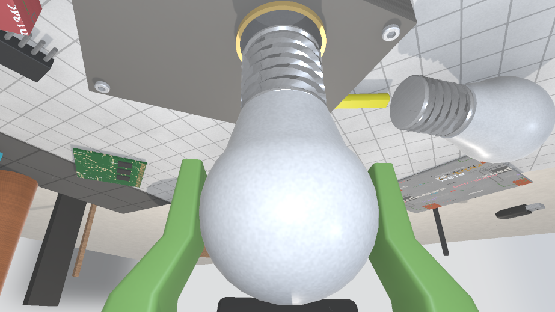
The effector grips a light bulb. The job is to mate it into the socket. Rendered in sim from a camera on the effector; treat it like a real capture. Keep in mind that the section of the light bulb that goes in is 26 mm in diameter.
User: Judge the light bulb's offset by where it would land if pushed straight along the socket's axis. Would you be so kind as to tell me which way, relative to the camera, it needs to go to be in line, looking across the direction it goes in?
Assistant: Toward the camera
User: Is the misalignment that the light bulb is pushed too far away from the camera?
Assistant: Yes
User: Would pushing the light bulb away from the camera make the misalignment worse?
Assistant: Yes
